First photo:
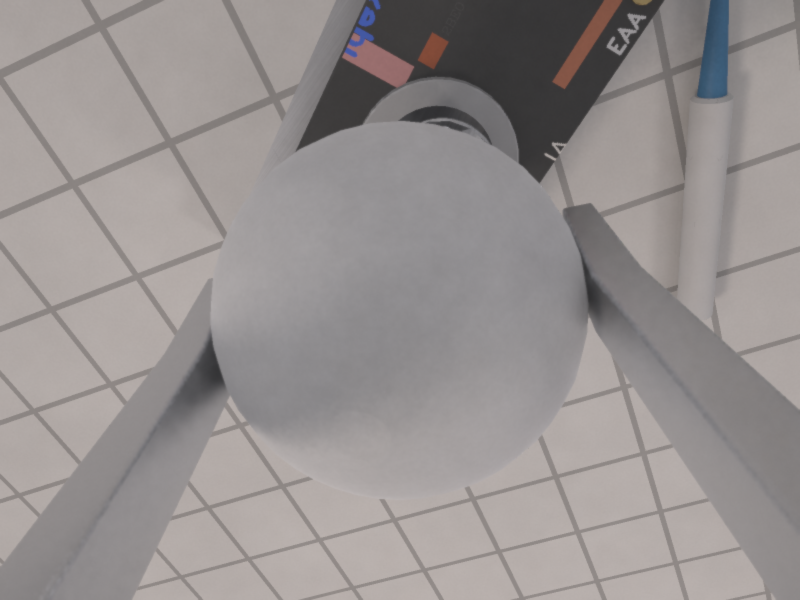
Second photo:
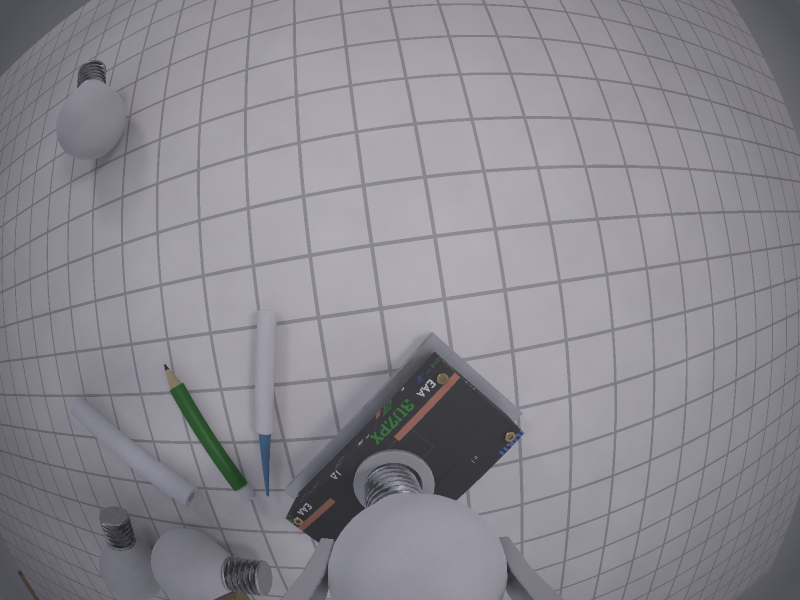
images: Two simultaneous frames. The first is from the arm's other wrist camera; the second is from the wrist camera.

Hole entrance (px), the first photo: (436, 164)
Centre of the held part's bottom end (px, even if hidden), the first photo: (443, 170)
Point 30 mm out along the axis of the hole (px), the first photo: (441, 216)
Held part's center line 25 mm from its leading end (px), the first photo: (429, 216)
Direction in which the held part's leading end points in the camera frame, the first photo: [0.17, -0.53, 0.83]
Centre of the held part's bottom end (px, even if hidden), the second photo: (390, 487)
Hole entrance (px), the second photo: (393, 487)
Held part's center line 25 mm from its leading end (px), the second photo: (399, 517)
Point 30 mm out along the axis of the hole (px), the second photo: (393, 524)
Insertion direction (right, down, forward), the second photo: [-0.01, -0.01, 1.00]
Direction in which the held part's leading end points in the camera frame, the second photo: [-0.17, -0.01, 0.99]
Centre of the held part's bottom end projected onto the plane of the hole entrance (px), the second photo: (390, 485)
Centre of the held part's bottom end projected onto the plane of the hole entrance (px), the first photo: (443, 167)
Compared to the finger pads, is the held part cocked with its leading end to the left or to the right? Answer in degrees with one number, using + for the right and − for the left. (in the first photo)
9.2
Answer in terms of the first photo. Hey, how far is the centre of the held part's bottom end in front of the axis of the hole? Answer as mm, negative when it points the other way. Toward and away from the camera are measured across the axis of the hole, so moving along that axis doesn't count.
-0.9
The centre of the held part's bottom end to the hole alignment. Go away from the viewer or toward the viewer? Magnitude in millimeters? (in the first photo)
0.9 mm toward
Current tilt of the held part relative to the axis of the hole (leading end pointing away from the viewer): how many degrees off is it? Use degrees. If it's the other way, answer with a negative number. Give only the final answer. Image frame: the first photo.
-0.5
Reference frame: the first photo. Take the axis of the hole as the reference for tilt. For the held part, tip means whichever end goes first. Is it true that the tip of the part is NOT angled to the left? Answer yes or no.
yes
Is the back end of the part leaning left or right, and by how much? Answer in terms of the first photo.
Left, 9.2°
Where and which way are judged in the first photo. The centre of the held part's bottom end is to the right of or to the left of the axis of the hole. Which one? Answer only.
Right
